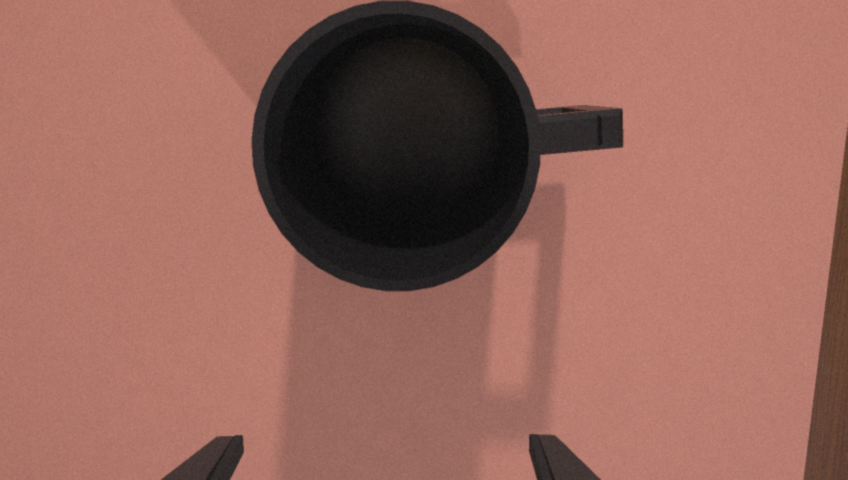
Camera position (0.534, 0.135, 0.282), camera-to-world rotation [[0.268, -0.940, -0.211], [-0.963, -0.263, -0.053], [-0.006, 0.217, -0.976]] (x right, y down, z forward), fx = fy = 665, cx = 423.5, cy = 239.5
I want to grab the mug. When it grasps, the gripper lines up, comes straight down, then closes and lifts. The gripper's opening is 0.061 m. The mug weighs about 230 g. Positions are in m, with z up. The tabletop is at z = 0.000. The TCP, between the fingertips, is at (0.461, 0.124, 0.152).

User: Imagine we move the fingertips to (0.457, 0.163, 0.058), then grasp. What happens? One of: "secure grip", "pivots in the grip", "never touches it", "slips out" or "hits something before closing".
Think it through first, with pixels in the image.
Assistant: Open fingertips: (206, 289) and (380, 288)
Their height above the table: 0.058 m
Way in: clear.
Between the pads: nothing. They close 0.007 m to the side of it.
Answer: never touches it
